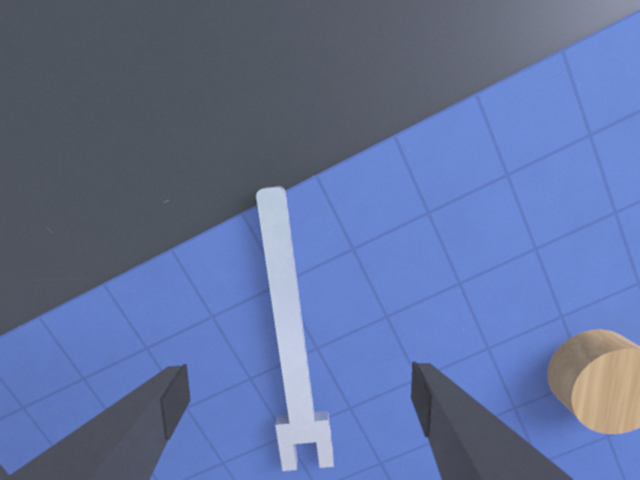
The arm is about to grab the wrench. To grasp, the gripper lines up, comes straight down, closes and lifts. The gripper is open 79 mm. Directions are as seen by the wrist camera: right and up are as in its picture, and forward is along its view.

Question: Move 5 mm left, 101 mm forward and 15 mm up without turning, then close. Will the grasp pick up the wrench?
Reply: Yes
